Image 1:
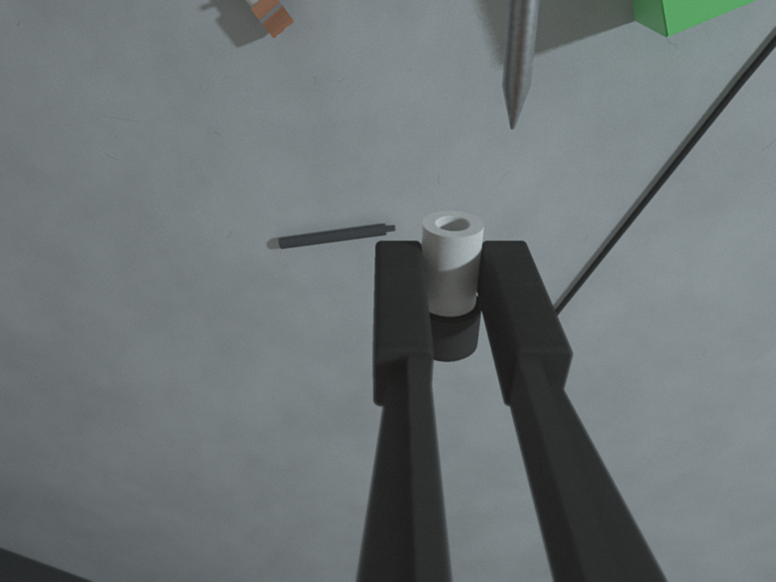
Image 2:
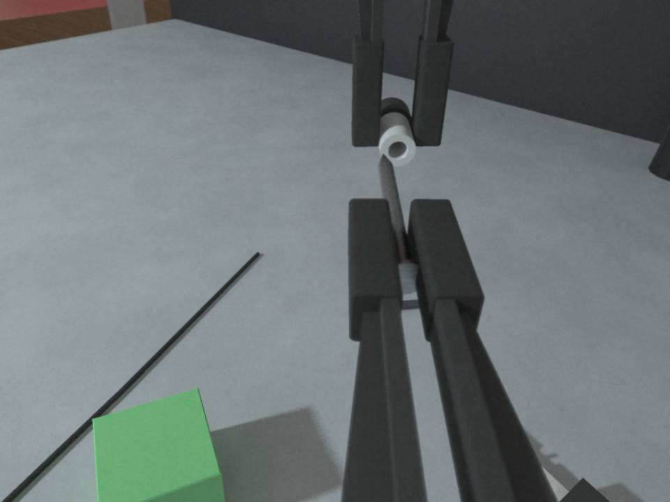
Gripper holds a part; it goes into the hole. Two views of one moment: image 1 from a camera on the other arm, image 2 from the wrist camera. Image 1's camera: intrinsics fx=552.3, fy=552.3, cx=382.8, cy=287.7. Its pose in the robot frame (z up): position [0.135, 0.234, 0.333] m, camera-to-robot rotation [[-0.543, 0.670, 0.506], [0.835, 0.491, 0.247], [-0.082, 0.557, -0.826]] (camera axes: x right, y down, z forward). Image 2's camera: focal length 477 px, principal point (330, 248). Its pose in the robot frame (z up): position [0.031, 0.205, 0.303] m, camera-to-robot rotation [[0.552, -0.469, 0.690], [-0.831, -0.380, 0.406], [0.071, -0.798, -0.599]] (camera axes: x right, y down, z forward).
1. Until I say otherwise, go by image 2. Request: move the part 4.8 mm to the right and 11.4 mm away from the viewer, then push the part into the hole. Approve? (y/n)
No. Tilt the part's rear end 4° toward the viewer, pivoting on its tip. Then make that move, and guide it straight in.

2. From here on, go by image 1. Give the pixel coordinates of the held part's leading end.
(512, 128)

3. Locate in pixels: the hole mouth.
(453, 223)

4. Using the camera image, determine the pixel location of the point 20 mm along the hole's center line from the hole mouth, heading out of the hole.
(460, 125)

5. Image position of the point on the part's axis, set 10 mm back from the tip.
(518, 64)

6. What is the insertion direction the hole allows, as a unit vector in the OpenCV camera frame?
[0.00, 0.84, 0.54]

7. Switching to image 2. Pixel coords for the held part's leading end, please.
(383, 154)

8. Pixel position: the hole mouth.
(397, 150)

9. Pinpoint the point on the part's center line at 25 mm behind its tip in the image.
(392, 205)

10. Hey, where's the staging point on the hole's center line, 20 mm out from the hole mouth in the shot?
(404, 179)

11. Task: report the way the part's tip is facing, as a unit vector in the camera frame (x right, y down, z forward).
[-0.01, -0.68, 0.74]

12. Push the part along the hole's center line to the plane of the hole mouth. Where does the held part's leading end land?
(378, 124)

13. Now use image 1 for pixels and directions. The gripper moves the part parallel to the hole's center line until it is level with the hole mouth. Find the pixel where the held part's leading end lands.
(497, 246)
